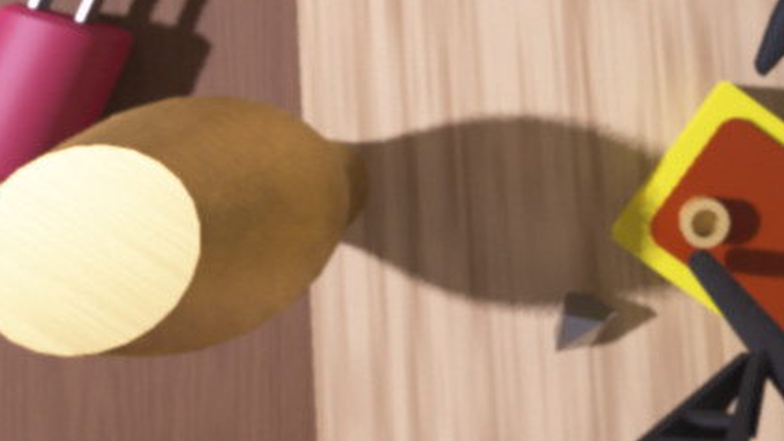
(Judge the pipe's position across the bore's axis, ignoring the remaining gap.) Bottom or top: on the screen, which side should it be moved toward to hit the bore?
top

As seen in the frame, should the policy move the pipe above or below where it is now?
Above

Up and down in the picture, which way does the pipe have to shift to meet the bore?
Up

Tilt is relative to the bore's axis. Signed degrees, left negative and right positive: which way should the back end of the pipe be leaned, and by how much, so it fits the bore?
-3.7°

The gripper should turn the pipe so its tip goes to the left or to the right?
So the tip goes to the right.

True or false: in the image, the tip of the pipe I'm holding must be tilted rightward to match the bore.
True

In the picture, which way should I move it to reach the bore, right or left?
right

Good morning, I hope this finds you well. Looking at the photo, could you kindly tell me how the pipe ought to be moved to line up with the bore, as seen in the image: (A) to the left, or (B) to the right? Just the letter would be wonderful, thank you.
B

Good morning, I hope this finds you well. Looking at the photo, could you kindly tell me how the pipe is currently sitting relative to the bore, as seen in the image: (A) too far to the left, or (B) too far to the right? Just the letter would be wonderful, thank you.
A
